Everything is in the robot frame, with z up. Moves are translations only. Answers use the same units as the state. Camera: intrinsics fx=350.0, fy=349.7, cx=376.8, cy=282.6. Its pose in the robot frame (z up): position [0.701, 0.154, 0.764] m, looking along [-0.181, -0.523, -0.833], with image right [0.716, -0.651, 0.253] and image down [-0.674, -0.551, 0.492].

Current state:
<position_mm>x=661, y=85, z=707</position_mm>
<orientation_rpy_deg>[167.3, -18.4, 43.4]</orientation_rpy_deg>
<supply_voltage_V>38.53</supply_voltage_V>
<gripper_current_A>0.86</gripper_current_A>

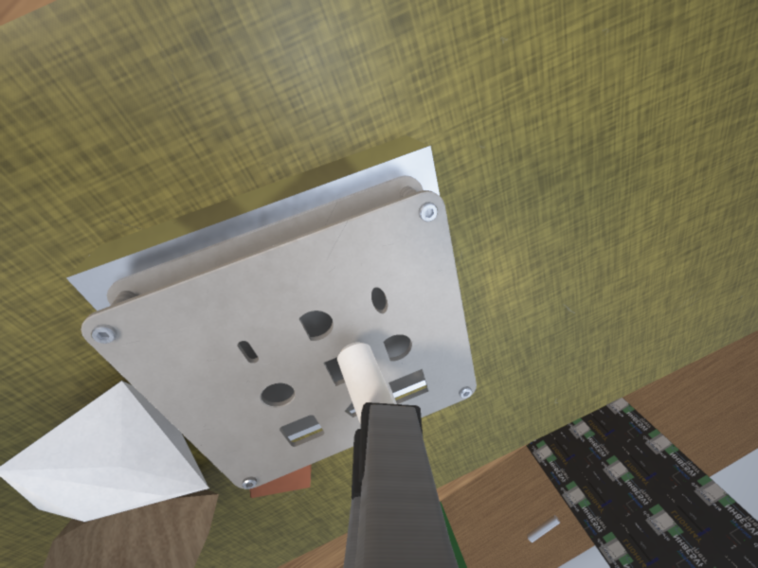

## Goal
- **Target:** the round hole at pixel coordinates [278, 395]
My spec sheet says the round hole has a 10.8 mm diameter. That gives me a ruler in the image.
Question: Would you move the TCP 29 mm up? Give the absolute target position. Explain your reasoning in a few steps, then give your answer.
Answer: Now at x=661, y=85, z=707
Move by x=0, y=0, z=29
x: 661 + 0 = 661
y: 85 + 0 = 85
z: 707 + 29 = 736
Answer: x=661, y=85, z=736
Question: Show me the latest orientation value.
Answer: [167.3, -18.4, 43.4]
